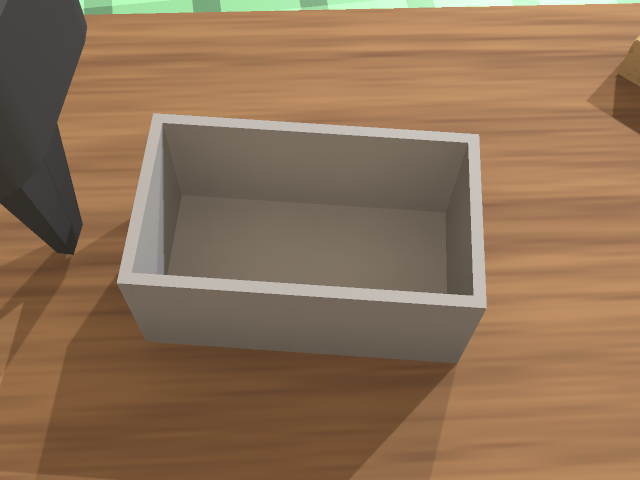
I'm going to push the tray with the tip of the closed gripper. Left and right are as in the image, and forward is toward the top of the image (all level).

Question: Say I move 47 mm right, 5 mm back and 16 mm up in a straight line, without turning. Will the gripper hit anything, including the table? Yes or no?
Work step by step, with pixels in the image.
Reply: Path of the gripper's tip: (71, 240) to (184, 230)
Height above the table: 5 mm to 21 mm
After 32 mm, a finger hits the tray at (145, 155).
Answer: Yes
